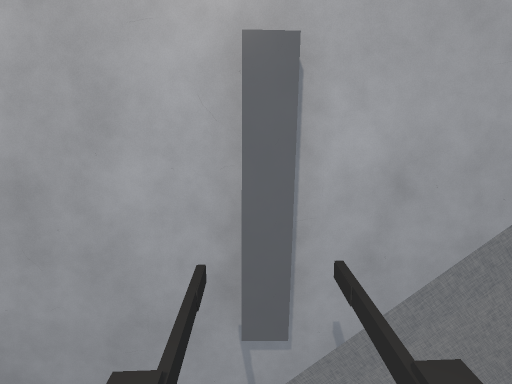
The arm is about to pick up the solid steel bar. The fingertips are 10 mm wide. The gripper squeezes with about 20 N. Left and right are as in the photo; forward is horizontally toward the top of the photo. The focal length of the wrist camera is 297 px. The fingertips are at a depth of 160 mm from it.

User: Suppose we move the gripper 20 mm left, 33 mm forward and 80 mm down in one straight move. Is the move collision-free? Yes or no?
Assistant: No
